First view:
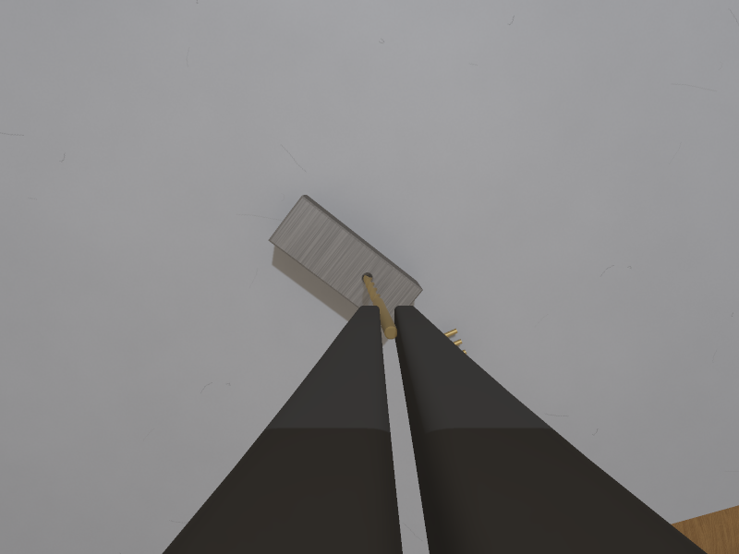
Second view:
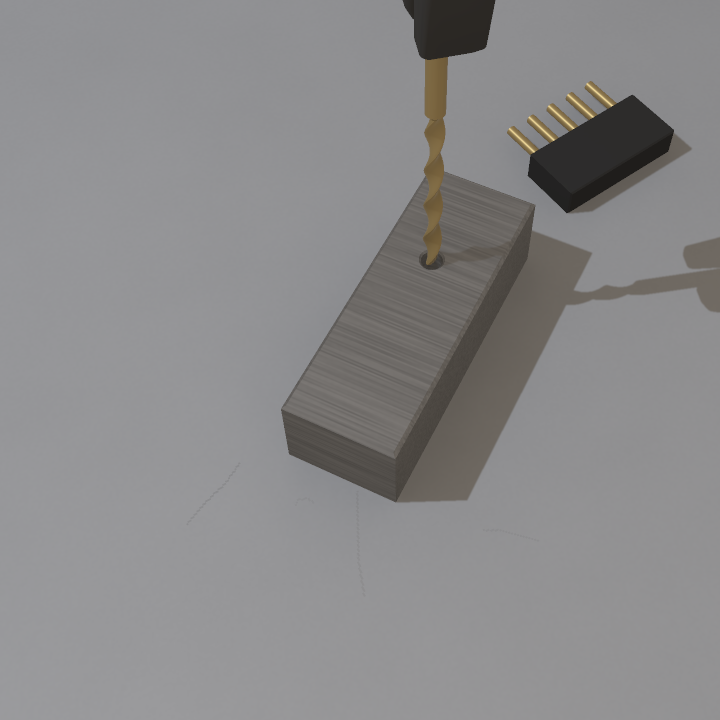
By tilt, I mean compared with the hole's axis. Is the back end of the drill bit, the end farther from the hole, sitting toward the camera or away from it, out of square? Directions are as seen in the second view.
Away from it
